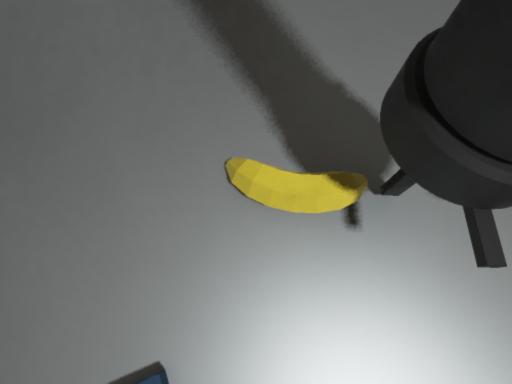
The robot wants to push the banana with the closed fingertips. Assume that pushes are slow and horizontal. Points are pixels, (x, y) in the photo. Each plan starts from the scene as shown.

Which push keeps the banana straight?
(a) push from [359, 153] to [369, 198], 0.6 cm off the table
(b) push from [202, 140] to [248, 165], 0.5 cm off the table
(b)

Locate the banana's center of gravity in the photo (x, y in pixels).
[295, 186]
